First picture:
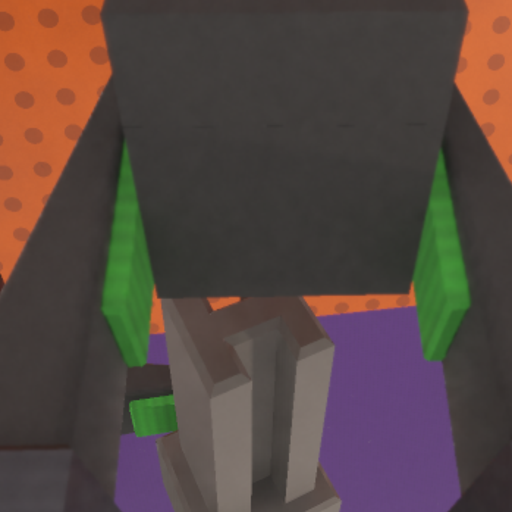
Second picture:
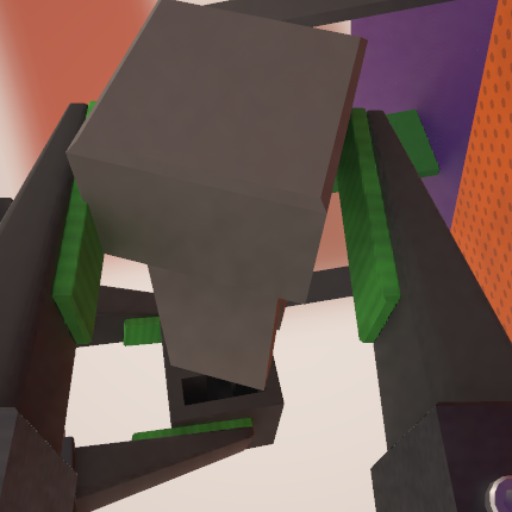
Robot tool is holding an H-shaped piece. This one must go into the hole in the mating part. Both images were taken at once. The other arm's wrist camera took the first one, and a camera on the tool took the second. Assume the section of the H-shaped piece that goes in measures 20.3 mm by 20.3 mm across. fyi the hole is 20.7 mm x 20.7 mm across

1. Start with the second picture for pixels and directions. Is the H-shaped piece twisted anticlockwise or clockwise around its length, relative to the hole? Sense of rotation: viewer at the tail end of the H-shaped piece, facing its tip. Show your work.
Across its tip, its midline runs from (191, 325) to (270, 346)
Matched to the hole, that would run from (190, 343) to (270, 329)
So it's rolled about 26° clockwise
Answer: Clockwise

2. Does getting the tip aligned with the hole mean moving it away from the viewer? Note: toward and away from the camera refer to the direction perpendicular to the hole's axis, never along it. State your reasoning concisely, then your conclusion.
The second picture: tip at (230, 336), hole at (219, 359)
The first picture: tip at (245, 314), hole at (281, 207)
Let g be the gap along the axis, d the offset away from the second picture's camera, and s the offset to the right in the second picture
s ≈ 2.5 mm
In the second picture it looks 4.9 mm out along the axis: 0.39 g + 0.92 d - 0.02 s = 4.9
In the first picture it looks 16.3 mm out along the axis: 0.69 g - 0.15 d - 0.71 s = 16.3
Solving: g = 25.1 mm, d = -5.2 mm
Answer: Yes

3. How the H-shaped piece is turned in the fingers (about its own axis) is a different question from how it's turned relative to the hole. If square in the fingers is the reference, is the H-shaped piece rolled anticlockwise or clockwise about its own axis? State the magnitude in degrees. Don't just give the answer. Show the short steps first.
Across its tip, its midline runs from (191, 325) to (270, 346)
Square in the fingers, that would run from (189, 336) to (271, 335)
So it's rolled about 16° clockwise
Answer: 16° clockwise

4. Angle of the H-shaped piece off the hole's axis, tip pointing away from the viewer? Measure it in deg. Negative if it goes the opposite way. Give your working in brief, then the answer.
If it were straight, the H-shaped piece would be seen about 25° from end-on
It's seen about 23° from end-on
Its tail end leans 25 - 23 = 2° toward the viewer, so its tip points away from the viewer
Answer: 2

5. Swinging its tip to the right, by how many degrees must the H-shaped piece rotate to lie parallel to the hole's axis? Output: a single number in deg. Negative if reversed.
-1
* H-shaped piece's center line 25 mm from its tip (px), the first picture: (245, 400)
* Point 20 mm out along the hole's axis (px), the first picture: (281, 302)
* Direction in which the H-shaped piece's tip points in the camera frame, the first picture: [0.04, -0.72, -0.69]
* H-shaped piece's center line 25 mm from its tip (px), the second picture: (230, 282)
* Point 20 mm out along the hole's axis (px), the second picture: (219, 325)
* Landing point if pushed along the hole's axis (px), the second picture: (228, 378)
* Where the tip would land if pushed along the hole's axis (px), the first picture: (238, 199)

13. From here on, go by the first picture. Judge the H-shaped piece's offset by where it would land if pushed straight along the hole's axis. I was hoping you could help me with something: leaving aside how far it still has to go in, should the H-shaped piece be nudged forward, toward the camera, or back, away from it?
forward
